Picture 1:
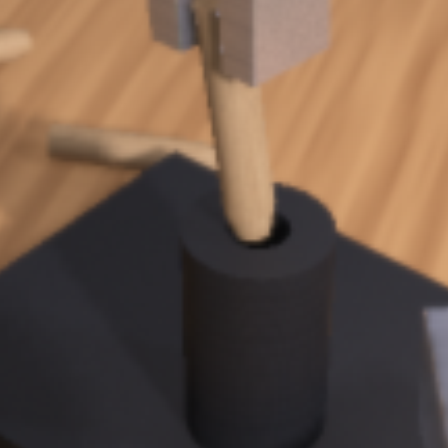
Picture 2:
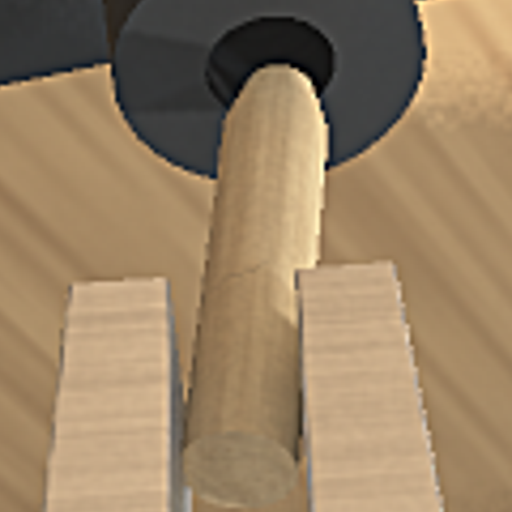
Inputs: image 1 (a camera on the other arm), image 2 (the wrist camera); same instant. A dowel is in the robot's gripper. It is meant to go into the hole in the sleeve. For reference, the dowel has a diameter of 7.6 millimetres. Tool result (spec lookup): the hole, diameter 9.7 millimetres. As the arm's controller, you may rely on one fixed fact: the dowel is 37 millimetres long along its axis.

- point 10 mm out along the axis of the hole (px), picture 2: (287, 157)
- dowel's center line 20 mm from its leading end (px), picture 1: (236, 110)
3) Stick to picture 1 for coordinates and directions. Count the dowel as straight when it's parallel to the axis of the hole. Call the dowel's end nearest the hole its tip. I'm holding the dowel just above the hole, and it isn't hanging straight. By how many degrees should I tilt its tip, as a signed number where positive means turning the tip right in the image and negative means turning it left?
-8°
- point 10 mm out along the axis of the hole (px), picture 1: (260, 174)
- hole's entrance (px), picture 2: (270, 67)
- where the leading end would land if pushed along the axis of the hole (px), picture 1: (252, 235)
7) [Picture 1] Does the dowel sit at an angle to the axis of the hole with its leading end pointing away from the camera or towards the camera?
towards
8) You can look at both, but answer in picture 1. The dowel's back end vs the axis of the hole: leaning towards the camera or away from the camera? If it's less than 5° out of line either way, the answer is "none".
away
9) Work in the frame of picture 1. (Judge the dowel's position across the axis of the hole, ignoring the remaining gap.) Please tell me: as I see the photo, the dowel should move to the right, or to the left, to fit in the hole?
To the right
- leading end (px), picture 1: (252, 231)
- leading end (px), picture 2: (279, 91)
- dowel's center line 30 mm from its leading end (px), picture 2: (247, 391)
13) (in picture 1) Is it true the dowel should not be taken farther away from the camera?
No
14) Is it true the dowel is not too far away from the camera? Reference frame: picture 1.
Yes
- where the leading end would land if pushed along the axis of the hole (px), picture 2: (278, 85)
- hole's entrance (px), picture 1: (259, 228)
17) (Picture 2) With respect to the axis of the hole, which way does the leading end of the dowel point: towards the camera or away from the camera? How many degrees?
away, 1°
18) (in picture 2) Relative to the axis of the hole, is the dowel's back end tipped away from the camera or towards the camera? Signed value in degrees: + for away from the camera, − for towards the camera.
-1
